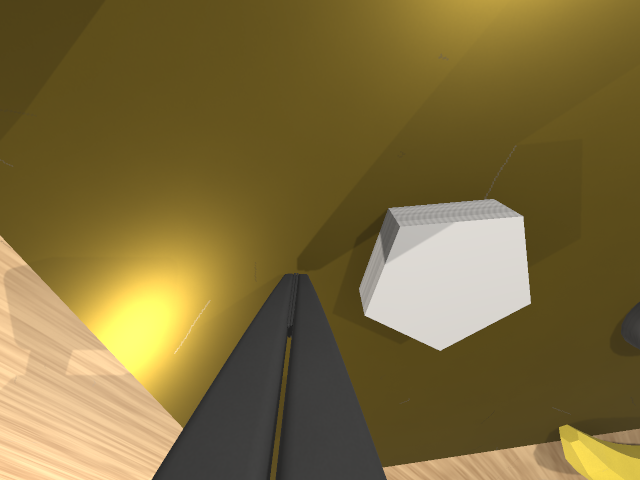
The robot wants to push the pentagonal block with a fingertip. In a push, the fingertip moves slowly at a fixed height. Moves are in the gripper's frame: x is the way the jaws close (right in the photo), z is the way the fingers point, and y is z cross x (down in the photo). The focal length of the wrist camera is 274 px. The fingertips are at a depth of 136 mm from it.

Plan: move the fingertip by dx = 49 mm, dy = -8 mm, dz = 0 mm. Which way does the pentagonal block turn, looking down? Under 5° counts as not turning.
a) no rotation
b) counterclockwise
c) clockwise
a
